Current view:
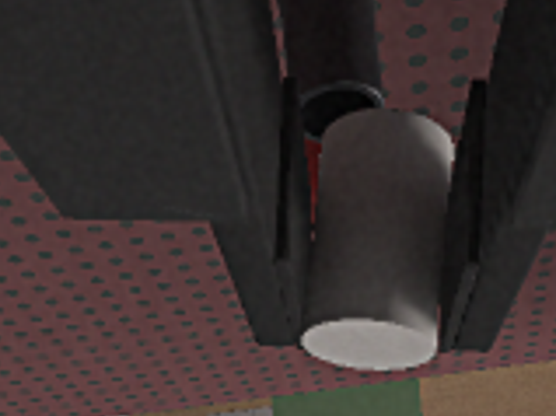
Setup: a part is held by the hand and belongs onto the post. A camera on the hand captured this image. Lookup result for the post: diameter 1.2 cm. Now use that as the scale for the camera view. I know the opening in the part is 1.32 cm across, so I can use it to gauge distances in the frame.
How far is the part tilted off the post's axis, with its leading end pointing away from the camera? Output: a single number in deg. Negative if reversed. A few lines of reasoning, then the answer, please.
If it were straight, the part would be seen about 56° from end-on
It's seen about 59° from end-on
Its rear end leans 59 - 56 = 3° away from the camera, so its leading end points towards the camera
Final answer: -3
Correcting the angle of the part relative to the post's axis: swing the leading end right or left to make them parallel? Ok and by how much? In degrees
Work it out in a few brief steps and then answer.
Leading end at [387, 145]
20 mm back along its center line: [373, 298]
If it were straight, that would be at [402, 293]
The difference has a component of 30.1 px left
At about 8.34 px/mm, that's 30.1 / 8.34 = 3.6 mm
Its rear end leans asin(3.6 / 20) = 10° that way, so its leading end points right
Final answer: left, 10 deg
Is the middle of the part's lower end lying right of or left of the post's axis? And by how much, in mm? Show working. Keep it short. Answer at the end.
Leading end at [387, 145], post at [337, 115]
Gap along the axis ≈ 5.3 mm
Pushed straight on, it lands at [383, 107]
Its miss has a component of 46.4 px right
Scale that way ≈ 8.03 px/mm
Offset = 46.4 / 8.03 = 5.8 mm
Final answer: right, 5.8 mm
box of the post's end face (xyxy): [290, 82, 384, 144]
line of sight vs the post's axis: 54 deg
